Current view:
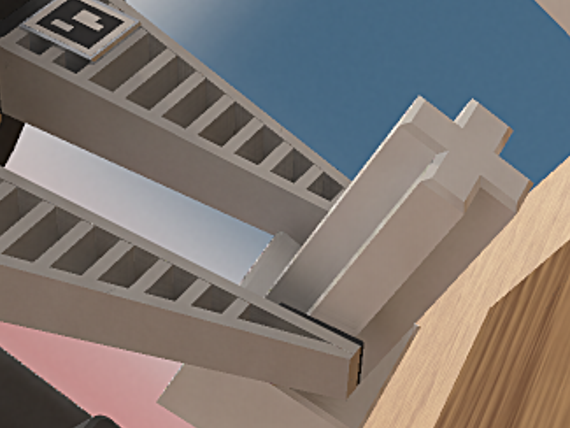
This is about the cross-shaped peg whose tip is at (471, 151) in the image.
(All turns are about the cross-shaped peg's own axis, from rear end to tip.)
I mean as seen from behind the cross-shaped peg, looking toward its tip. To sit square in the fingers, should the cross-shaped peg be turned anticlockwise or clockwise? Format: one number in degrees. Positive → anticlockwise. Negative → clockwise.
7

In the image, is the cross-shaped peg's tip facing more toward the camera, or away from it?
toward
